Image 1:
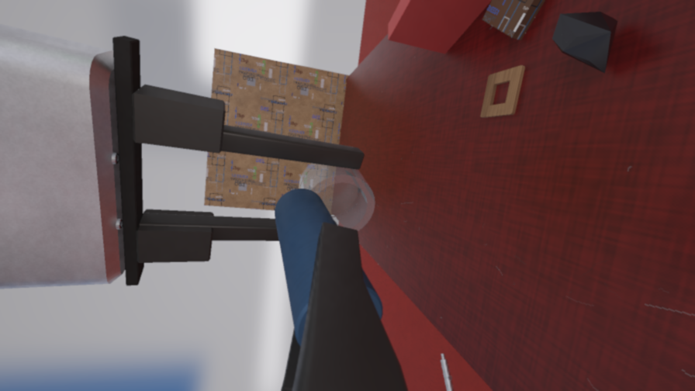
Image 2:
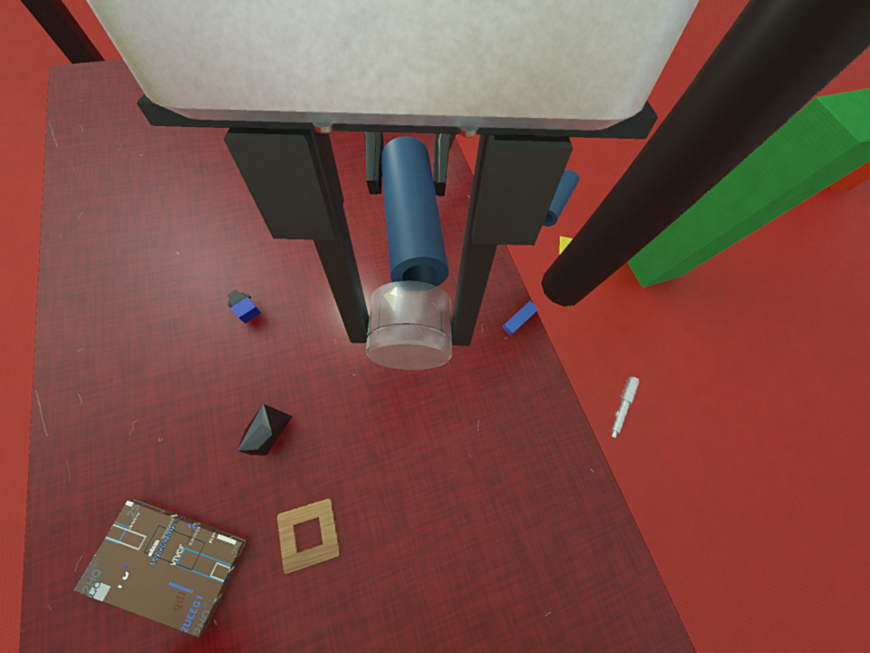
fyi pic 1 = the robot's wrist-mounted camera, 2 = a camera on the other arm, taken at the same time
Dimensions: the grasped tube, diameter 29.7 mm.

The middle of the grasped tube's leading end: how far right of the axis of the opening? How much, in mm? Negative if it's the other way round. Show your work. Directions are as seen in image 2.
Leading end at x=419, y=275, opening at x=411, y=302
Gap along the axis ≈ 2.2 mm
Pushed straight in, it lands at x=419, y=279
Its miss has a component of 7.4 px right
Scale that way ≈ 1.86 px/mm
Offset = 7.4 / 1.86 = 4.0 mm
Answer: 4.0

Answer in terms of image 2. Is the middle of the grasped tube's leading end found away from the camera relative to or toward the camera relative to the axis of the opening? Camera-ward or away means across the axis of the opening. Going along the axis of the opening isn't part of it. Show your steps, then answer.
Image 2: leading end at x=419, y=275, opening at x=411, y=302
Image 1: leading end at x=300, y=211, opening at x=340, y=208
Let g be the gap along the axis, d the offset away from image 2's camera, and s the offset to the right in image 2
s ≈ 4.0 mm
In image 2 it looks 13.5 mm out along the axis: 0.88 g - 0.47 d + 0.01 s = 13.5
In image 1 it looks -22.9 mm across the axis (right is positive): 0.85 d - 0.53 s = -22.9
Solving: g = 2.2 mm, d = -24.4 mm
Answer: toward

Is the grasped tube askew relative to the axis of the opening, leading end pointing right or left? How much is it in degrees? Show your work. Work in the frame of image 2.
Leading end at x=419, y=275
50 mm back along its center line: x=410, y=203
If it were straight, that would be at x=422, y=200
The difference has a component of 11.4 px left
At about 1.76 px/mm, that's 11.4 / 1.76 = 6.5 mm
Its tail end leans asin(6.5 / 50) = 7° that way, so its leading end points right
Answer: right, 7 deg

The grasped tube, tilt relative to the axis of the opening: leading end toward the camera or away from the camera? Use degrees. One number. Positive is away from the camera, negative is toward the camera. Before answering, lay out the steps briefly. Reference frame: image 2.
Leading end at x=419, y=275
50 mm back along its center line: x=410, y=203
If it were straight, that would be at x=422, y=200
The difference has a component of 3.3 px away from the camera
At about 1.33 px/mm, that's 3.3 / 1.33 = 2.5 mm
Its tail end leans asin(2.5 / 50) = 3° that way, so its leading end points toward the camera
Answer: -3
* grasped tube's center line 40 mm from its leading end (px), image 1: x=312, y=246
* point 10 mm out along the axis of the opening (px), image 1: x=343, y=216
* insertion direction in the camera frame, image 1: [-0.22, -0.47, 0.85]
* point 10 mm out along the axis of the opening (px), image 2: x=412, y=286
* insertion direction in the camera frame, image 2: [-0.02, 0.92, -0.39]
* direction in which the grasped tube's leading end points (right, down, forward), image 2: [0.11, 0.90, -0.43]
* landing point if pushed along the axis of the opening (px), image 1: x=299, y=209

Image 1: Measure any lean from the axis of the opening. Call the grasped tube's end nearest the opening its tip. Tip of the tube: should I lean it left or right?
Right.

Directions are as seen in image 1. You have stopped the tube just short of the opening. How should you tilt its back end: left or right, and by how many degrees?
Left, 6°
